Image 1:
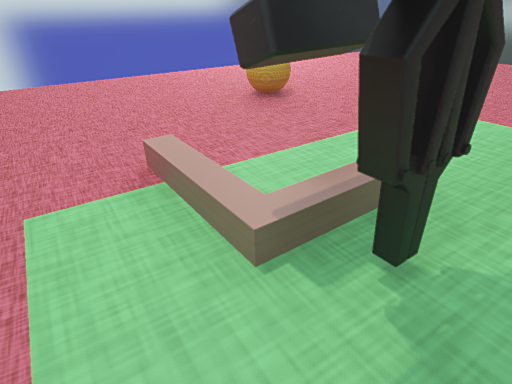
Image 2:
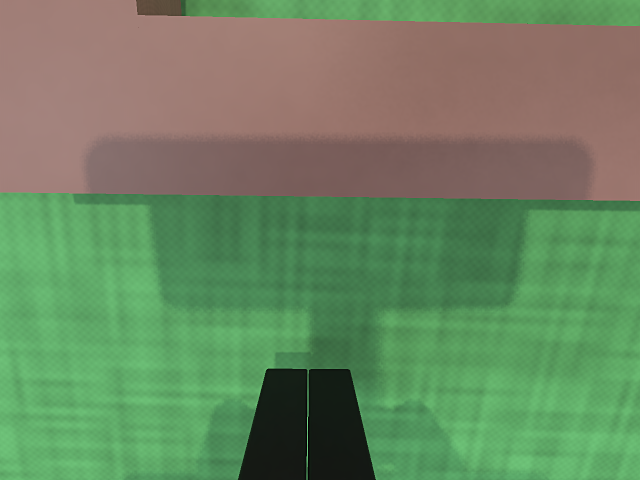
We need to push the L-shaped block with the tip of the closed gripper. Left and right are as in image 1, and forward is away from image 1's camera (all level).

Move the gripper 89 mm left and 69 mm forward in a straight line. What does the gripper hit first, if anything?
The L-shaped block
